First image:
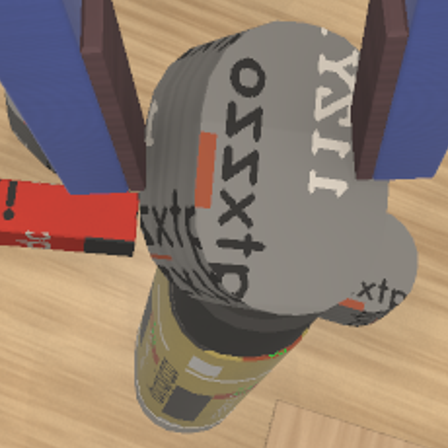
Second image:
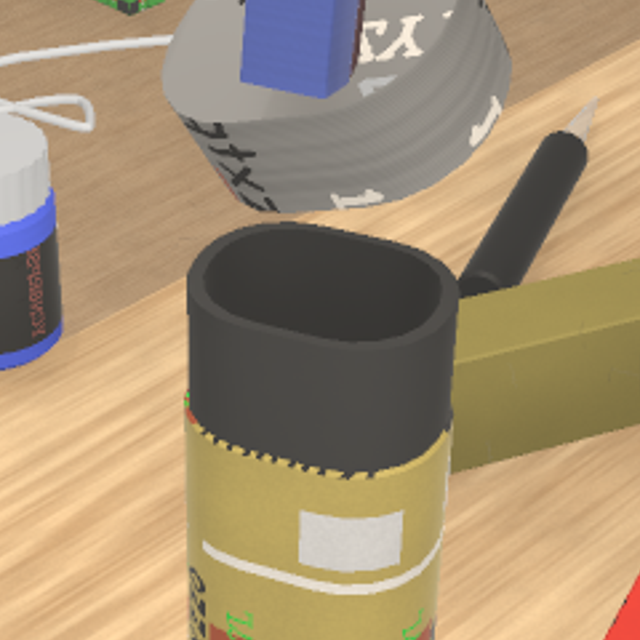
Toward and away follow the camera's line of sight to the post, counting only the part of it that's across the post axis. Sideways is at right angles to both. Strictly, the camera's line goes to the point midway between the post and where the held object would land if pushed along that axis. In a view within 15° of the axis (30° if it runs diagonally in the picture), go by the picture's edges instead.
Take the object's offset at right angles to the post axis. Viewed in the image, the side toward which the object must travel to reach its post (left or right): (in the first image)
Right

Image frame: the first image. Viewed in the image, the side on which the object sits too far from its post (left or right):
Left

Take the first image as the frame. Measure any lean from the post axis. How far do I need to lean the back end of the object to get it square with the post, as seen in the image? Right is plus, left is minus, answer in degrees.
-29°

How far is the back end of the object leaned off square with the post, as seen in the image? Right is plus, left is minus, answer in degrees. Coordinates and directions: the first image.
29°

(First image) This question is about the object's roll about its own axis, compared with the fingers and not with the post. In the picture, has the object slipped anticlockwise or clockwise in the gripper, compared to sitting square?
clockwise

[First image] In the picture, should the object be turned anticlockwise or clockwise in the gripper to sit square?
anticlockwise

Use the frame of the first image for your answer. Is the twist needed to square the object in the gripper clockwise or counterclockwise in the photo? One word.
counterclockwise

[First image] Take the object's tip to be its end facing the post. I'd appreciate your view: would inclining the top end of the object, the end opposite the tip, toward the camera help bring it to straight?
No
